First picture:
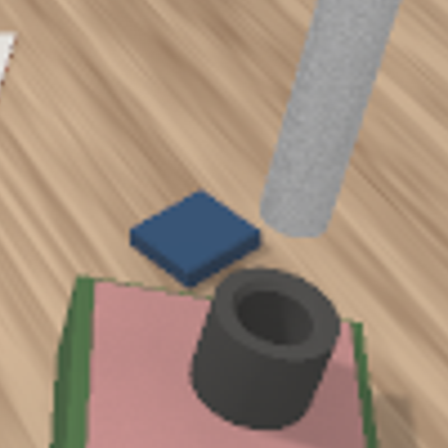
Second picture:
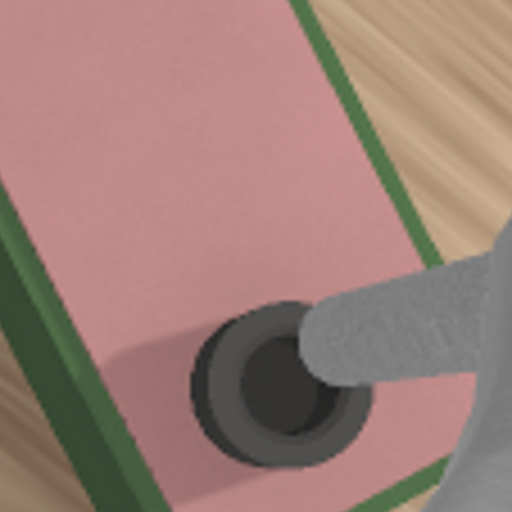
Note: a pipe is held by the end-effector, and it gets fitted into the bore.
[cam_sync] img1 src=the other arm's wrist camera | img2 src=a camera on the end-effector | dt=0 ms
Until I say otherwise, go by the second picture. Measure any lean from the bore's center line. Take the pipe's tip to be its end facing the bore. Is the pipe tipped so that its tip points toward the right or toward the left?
Its tip points toward the left.
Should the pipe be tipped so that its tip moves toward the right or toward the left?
Its tip should move toward the right.
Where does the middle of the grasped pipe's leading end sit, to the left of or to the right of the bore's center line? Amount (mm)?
Right, 2 mm
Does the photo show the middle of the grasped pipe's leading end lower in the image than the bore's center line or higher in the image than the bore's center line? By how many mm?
Higher, 4 mm
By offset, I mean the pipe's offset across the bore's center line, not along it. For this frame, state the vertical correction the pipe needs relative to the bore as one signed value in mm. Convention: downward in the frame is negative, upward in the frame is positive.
-4 mm
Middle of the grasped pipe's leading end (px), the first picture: [293, 215]
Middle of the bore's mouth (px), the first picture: [277, 312]
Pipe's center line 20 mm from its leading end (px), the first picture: [330, 95]
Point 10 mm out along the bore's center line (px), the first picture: [296, 262]
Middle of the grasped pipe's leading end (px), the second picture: [343, 340]
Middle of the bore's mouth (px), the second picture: [291, 384]
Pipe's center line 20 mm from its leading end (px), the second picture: [395, 330]
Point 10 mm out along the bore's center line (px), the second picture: [308, 381]
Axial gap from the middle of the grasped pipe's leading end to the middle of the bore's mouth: 21 mm
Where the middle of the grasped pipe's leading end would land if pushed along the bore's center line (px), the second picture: [306, 349]
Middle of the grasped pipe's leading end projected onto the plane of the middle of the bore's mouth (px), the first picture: [255, 321]
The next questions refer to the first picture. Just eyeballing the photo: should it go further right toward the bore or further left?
It should go further right.
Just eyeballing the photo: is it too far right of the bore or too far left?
It's too far left.
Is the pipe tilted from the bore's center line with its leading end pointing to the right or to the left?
Right
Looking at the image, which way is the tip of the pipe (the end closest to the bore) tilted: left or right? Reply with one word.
right
